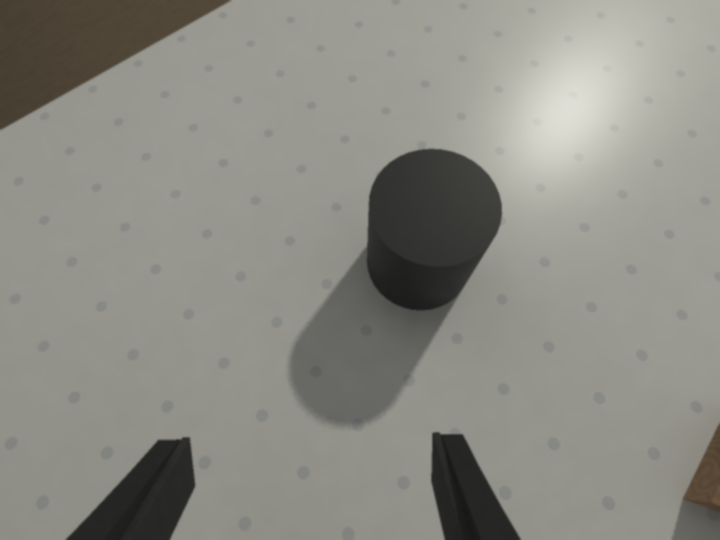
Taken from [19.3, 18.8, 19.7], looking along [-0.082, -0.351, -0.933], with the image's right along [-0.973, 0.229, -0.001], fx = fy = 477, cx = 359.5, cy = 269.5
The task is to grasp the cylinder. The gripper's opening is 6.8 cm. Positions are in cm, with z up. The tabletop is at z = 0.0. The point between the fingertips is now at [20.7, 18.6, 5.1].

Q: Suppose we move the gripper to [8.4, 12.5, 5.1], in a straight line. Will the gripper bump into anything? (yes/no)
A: yes

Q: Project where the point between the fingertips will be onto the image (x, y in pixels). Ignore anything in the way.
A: [620, 190]
